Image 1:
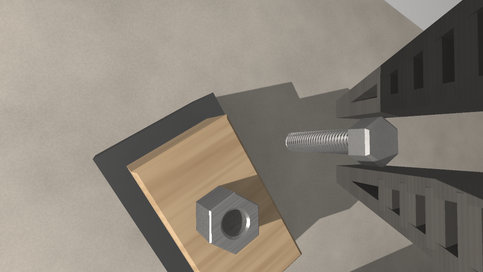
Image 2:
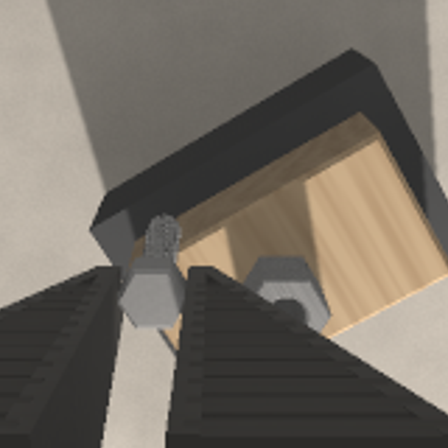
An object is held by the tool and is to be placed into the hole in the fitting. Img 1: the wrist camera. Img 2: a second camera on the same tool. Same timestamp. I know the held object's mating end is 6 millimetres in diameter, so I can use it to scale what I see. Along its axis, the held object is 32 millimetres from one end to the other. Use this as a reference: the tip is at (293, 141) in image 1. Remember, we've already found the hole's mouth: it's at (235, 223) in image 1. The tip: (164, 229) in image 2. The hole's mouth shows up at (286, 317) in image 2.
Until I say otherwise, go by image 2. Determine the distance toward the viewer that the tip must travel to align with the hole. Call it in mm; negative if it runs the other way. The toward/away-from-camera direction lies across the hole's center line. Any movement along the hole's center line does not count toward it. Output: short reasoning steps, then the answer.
Image 2: tip at (164, 229), hole at (286, 317)
Image 1: tip at (293, 141), hole at (235, 223)
Let g be the gap along the axis, d the offset away from image 2's camera, and s the offset to the right in image 2
s ≈ -21.7 mm
In image 2 it looks -19.7 mm out along the axis: 0.43 g + 0.89 d + 0.15 s = -19.7
In image 1 it looks 2.6 mm out along the axis: 0.47 g - 0.7 d + 0.54 s = 2.6
Solving: g = 1.7 mm, d = -19.3 mm
So: -19.3
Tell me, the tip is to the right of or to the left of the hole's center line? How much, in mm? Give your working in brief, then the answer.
Tip at (164, 229), hole at (286, 317)
Gap along the axis ≈ 1.6 mm
Pushed straight in, it lands at (165, 226)
Its miss has a component of 116.4 px to the left
Scale that way ≈ 5.36 px/mm
Offset = 116.4 / 5.36 = 21.7 mm
So: 21.7 mm left
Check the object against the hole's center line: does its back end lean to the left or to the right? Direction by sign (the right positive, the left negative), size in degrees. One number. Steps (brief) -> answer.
Tip at (164, 229)
30 mm back along its center line: (153, 296)
If it were straight, that would be at (153, 295)
The difference has a component of 0.3 px to the left
At about 6.85 px/mm, that's 0.3 / 6.85 = 0.0 mm
Its back end leans asin(0.0 / 30) = 0° that way
So: 0
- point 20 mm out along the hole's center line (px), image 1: (273, 247)
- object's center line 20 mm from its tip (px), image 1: (341, 141)
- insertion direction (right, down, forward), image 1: [-0.42, 0.02, 0.91]
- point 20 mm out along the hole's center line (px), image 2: (297, 368)
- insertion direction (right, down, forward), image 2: [0.00, -0.31, 0.95]
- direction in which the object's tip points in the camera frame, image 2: [0.00, -0.31, 0.95]
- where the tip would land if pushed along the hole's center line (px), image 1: (290, 141)
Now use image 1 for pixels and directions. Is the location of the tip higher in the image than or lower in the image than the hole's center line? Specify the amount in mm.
26.7 mm higher
